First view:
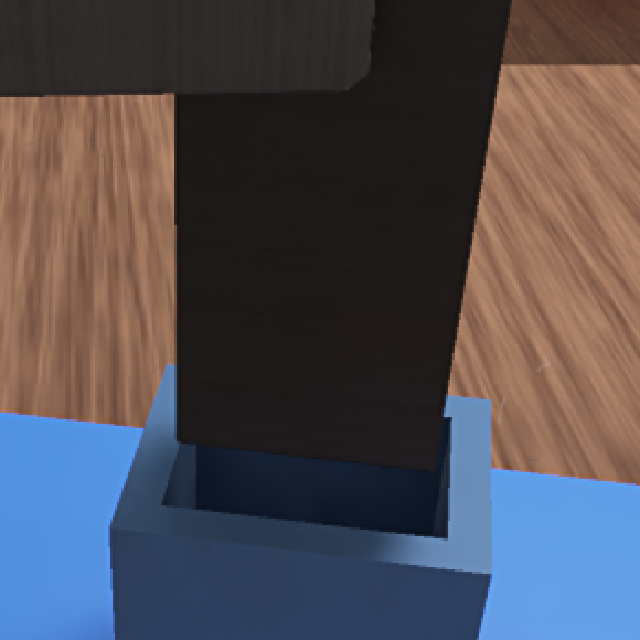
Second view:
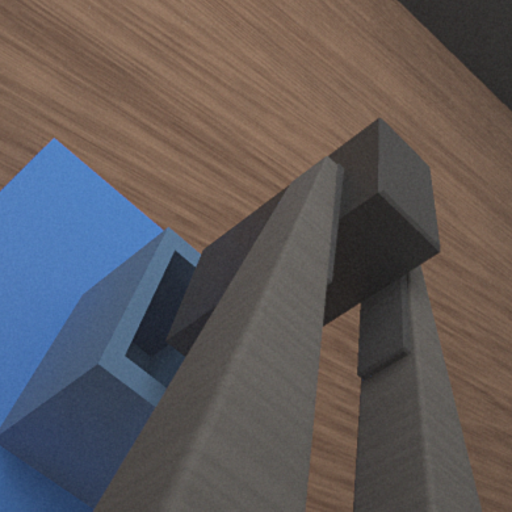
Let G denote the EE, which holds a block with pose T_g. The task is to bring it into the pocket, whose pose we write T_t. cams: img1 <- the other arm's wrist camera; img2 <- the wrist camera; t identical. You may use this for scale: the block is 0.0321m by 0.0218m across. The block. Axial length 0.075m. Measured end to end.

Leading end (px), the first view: (313, 410)
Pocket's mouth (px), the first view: (313, 459)
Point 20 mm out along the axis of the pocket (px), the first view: (324, 333)
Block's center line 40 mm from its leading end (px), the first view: (337, 113)
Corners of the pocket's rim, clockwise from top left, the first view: (197, 389), (451, 417), (447, 539), (160, 505)
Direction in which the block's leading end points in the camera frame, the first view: [-0.04, 0.77, 0.64]
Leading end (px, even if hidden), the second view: (211, 314)
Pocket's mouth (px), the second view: (186, 324)
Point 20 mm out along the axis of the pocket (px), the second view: (231, 292)
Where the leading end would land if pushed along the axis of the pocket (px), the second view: (190, 329)
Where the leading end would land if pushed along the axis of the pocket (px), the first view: (308, 467)
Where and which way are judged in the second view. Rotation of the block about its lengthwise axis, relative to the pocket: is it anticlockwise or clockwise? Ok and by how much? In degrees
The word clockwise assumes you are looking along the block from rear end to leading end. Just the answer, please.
0 degrees
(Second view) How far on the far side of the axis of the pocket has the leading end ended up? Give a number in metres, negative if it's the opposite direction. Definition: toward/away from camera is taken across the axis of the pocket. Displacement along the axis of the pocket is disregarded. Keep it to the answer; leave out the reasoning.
0.0005
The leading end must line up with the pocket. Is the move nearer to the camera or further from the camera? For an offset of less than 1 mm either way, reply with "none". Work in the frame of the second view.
none
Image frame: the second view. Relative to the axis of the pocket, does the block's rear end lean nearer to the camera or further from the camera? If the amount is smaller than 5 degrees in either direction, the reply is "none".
none
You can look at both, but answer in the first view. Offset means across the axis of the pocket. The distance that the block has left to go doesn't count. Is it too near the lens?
Yes
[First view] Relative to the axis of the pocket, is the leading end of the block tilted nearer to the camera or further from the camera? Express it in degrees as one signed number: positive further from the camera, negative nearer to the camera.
0
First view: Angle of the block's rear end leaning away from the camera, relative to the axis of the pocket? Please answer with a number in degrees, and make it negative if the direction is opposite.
0
